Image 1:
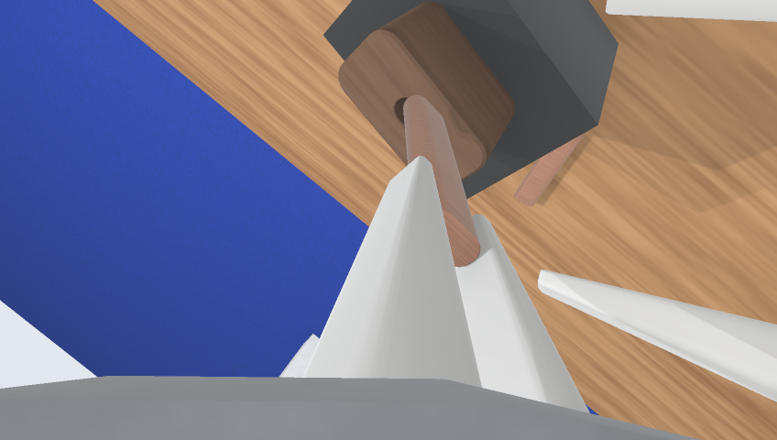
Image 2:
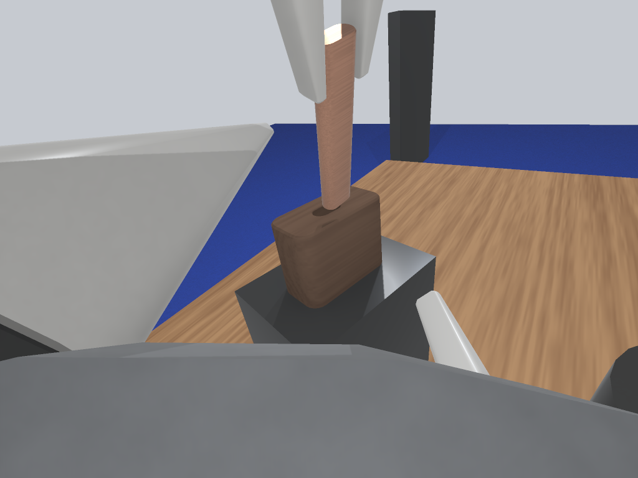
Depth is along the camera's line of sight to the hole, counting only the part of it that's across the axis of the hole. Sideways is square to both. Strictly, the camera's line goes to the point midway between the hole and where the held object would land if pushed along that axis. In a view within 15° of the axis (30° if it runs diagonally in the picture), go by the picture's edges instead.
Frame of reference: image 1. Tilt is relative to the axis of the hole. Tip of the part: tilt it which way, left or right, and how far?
16° to the right

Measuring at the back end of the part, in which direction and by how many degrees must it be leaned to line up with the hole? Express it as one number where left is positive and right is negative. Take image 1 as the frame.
+16°

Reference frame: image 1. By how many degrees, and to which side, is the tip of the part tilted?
16° to the left

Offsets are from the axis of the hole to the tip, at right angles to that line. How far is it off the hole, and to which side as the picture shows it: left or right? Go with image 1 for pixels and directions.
1.4 mm to the right

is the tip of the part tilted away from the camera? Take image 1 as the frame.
yes

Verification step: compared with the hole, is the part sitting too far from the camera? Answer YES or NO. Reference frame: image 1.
NO

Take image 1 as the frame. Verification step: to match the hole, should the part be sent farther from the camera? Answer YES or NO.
YES

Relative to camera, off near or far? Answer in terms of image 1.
Near
